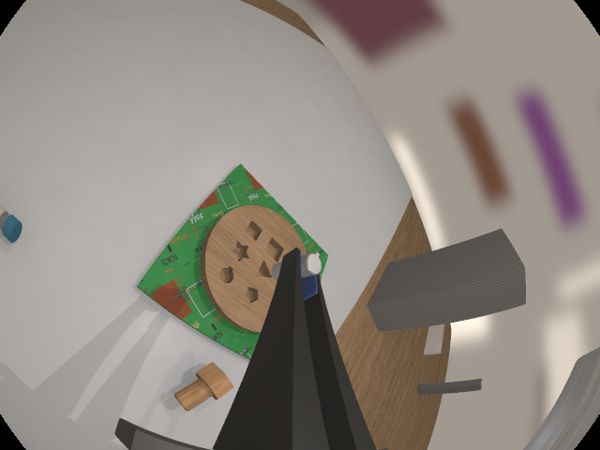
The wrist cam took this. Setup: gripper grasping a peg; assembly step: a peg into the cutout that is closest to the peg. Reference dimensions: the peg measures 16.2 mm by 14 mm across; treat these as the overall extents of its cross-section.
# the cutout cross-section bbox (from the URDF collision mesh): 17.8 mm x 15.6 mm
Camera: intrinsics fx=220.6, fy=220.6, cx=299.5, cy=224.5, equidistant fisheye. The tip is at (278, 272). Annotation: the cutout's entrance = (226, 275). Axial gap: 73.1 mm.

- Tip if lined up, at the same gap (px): (272, 262)

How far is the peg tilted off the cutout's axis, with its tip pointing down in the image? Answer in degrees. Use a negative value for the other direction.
0
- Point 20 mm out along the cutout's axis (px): (236, 272)
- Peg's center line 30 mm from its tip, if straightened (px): (308, 265)
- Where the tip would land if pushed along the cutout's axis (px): (231, 282)

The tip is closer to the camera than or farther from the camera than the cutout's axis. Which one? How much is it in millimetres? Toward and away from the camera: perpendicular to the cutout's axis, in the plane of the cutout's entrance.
Farther, 3.1 mm

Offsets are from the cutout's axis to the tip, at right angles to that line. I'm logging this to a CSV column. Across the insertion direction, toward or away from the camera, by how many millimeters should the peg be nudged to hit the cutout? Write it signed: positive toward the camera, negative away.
3.1
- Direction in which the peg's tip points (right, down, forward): [-0.71, 0.30, 0.64]
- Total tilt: 0 degrees
